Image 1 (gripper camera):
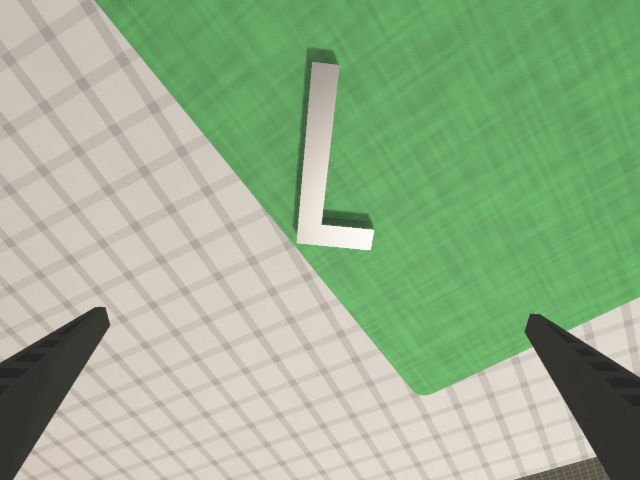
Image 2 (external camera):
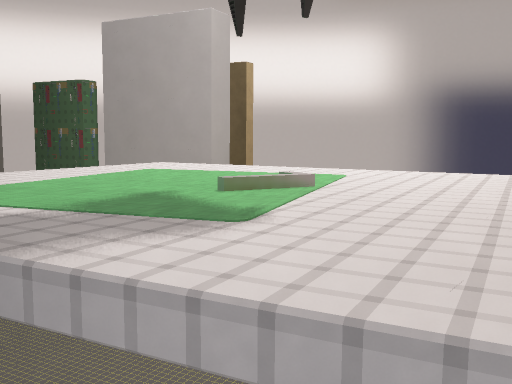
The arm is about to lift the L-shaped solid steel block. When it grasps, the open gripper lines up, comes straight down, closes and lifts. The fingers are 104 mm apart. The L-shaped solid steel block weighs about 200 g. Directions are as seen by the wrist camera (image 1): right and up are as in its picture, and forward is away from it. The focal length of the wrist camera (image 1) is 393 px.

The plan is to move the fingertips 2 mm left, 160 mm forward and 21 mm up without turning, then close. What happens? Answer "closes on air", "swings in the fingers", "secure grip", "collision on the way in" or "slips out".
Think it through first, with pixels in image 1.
Open fingertips: (236, 237) and (395, 239)
Their height above the table: 4 mm
Way in: clear.
The fingers overlap it by 9 mm from their tips.
They meet a corner or a slope.
That's too steep for friction to hold.
Answer: slips out

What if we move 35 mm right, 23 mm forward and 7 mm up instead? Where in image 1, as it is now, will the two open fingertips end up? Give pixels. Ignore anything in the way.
(262, 279) and (601, 285)

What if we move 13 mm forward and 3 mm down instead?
(133, 319) and (502, 325)
